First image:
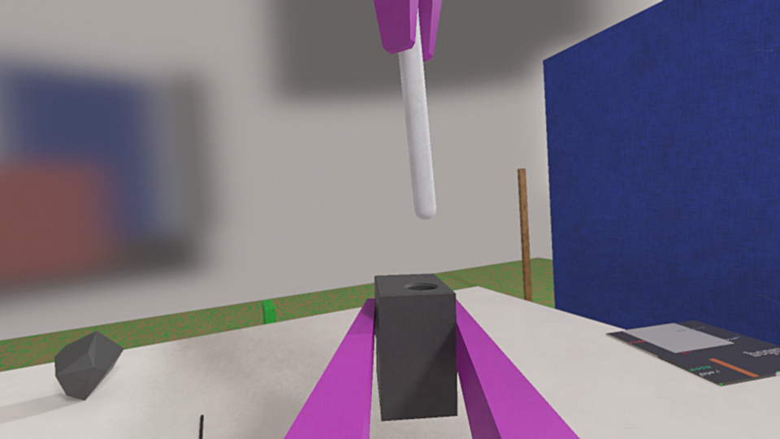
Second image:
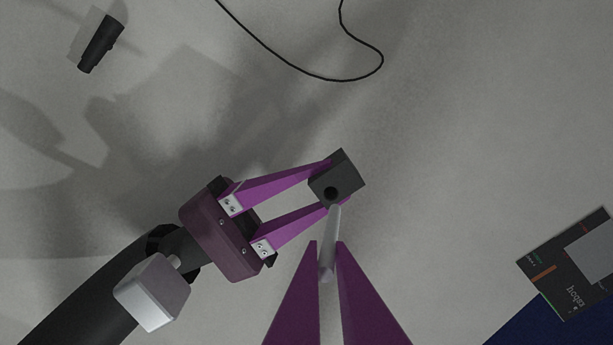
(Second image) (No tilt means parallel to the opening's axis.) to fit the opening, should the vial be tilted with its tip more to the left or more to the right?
left
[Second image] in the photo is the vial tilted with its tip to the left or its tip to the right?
right
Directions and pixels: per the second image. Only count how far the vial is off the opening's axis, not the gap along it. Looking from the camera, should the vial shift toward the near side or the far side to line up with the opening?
Near side
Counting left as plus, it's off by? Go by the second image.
-1.6 mm
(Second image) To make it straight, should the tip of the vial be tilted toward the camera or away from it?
The tip should be tilted 3° toward the camera.
